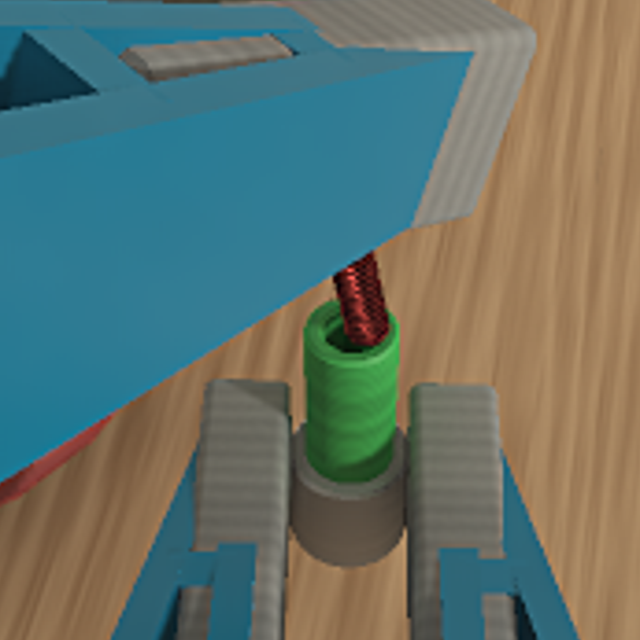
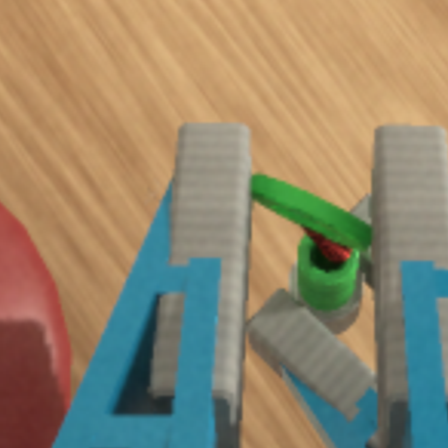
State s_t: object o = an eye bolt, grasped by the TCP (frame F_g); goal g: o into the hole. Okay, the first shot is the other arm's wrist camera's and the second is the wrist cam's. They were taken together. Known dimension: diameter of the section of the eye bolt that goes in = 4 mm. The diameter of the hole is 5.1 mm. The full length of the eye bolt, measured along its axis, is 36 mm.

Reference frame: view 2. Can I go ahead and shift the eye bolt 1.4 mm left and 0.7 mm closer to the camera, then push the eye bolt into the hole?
No. Tilt the eye bolt's back end 8 degrees right and 7 degrees farther from the camera, pivoting on its tip. Then make that move, and slide it straight in.
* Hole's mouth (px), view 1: [352, 328]
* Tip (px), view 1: [368, 330]
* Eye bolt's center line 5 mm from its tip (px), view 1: [359, 290]
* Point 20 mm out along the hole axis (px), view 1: [355, 154]
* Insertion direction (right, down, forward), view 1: [0.01, 0.75, 0.66]
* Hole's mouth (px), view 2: [327, 253]
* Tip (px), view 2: [338, 248]
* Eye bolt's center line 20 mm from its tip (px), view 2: [318, 223]
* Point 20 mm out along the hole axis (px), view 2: [329, 210]
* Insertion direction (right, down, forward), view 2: [0.03, 0.45, 0.89]
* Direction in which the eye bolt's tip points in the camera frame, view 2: [0.17, 0.34, 0.92]
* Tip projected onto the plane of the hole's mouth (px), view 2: [338, 249]
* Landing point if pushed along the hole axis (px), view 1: [368, 334]
